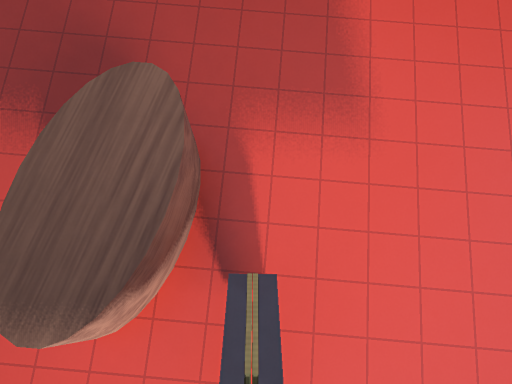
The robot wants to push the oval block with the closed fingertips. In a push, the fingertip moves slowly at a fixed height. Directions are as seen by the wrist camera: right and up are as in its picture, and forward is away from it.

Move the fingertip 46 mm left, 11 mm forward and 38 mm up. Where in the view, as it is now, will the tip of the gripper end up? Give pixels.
(114, 176)

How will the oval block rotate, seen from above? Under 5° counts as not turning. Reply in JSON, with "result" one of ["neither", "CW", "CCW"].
{"result": "CCW"}

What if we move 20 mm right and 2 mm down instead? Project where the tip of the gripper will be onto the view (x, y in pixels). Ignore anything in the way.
(318, 306)

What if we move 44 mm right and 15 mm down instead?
(394, 349)
